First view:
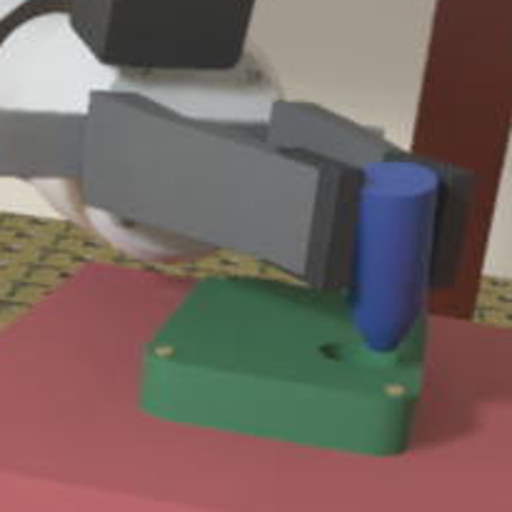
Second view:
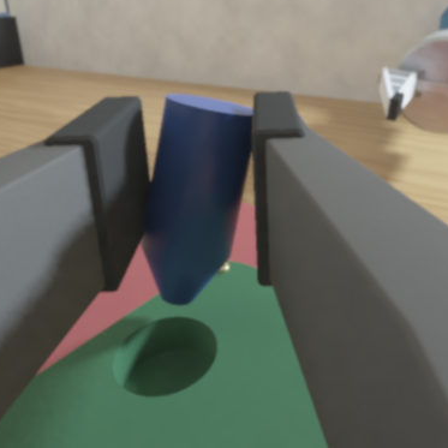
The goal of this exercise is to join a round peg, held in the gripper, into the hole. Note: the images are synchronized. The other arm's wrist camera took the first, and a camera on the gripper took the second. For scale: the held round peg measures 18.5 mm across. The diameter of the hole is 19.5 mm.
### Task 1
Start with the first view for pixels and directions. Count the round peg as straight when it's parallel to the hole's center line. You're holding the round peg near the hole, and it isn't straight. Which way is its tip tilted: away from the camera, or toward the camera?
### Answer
away
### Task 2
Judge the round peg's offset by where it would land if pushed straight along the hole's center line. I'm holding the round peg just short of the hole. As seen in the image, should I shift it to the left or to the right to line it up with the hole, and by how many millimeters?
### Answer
To the left, 5.1 mm
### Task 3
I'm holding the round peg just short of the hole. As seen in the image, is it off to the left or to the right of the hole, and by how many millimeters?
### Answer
To the right, 5.1 mm
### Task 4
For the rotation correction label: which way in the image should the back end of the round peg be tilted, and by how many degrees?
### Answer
Right, 6°
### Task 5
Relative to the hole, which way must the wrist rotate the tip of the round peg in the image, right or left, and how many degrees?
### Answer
Left, 6 degrees
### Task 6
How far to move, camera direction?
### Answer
8.1 mm away from the camera.
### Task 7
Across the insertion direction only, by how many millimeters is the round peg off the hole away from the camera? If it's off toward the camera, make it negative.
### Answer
-8.1 mm
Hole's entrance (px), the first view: (359, 354)
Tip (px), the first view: (382, 345)
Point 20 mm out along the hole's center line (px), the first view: (373, 272)
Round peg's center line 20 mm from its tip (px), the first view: (388, 266)
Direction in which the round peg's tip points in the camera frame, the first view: [0.03, 0.81, 0.59]
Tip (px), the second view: (177, 295)
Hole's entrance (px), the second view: (166, 352)
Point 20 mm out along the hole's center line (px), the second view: (156, 261)
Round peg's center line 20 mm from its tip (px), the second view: (194, 204)
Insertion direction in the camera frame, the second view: [0.03, 0.96, 0.29]
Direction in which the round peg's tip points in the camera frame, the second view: [-0.20, 0.97, 0.14]
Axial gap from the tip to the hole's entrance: 5.5 mm
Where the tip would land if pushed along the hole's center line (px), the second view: (179, 317)
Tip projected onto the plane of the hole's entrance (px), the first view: (378, 367)
